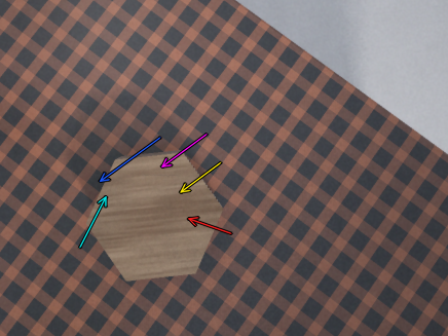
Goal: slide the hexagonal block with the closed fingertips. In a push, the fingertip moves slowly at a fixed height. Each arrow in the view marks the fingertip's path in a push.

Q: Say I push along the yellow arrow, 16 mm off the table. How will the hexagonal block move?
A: It slides along with almost no turn.
